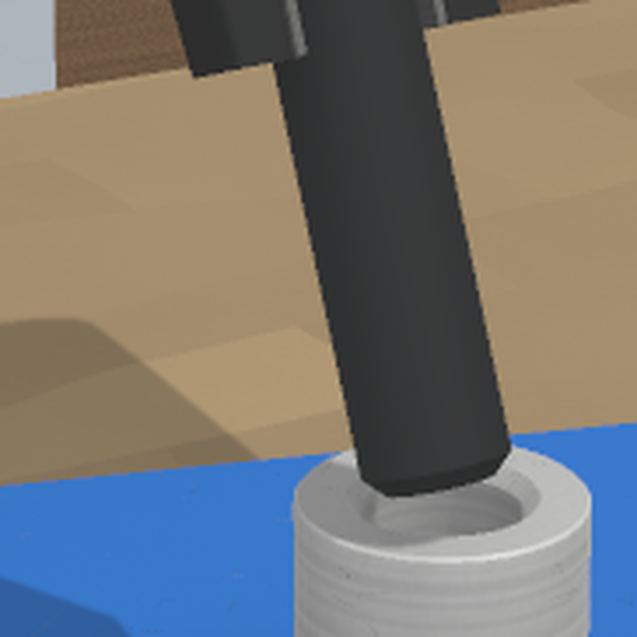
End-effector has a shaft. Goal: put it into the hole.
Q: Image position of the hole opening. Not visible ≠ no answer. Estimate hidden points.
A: (442, 495)
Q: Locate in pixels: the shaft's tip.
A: (440, 484)
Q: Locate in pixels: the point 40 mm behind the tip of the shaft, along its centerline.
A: (354, 78)
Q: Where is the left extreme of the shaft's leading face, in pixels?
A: (385, 495)
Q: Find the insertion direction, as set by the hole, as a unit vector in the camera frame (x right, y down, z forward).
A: [0.01, 0.94, 0.33]
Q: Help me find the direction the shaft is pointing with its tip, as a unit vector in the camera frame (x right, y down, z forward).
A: [0.21, 0.98, 0.03]
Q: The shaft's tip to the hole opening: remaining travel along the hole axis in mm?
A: 4.0 mm
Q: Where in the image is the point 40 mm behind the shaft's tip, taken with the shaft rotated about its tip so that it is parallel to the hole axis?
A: (444, 90)
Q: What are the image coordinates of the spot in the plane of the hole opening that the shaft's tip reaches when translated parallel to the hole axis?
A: (440, 522)
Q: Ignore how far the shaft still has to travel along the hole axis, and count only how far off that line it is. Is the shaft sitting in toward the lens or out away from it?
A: in
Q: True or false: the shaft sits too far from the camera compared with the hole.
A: False
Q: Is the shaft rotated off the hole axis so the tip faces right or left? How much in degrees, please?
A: right, 12°
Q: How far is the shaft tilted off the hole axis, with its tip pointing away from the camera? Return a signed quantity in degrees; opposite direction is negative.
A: -17
